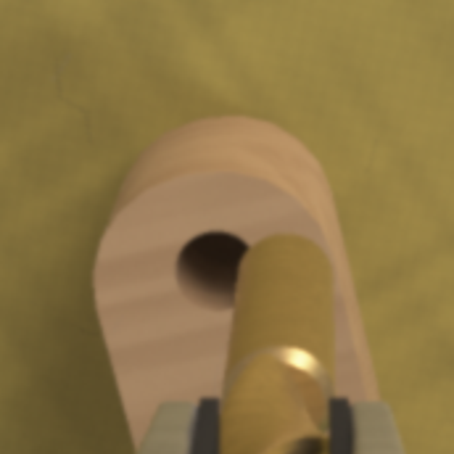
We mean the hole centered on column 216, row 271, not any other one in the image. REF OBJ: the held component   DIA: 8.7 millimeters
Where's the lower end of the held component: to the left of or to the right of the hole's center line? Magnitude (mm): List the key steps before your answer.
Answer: Leading end at (285,276), hole at (216,271)
Gap along the axis ≈ 30.4 mm
Pushed straight in, it lands at (290,192)
Its miss has a component of 64.0 px right
Scale that way ≈ 9.44 px/mm
Offset = 64.0 / 9.44 = 6.8 mm
Answer: Right, 6.8 mm
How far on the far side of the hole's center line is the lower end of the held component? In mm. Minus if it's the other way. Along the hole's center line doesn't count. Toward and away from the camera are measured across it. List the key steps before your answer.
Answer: Leading end at (285,276), hole at (216,271)
Gap along the axis ≈ 30.4 mm
Pushed straight in, it lands at (290,192)
Its miss has a component of 87.2 px to the near side
Scale that way ≈ 9.08 px/mm
Offset = 87.2 / 9.08 = 9.6 mm
Answer: -9.6
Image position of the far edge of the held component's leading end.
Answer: (281,312)
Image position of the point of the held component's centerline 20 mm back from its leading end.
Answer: (281,348)
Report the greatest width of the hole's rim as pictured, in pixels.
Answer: 84 px
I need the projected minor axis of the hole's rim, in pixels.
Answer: 80 px
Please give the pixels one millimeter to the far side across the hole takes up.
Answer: 9.0
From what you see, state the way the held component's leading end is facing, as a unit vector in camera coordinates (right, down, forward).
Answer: [0.00, -0.30, 0.96]
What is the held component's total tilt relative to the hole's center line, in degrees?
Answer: 0 deg
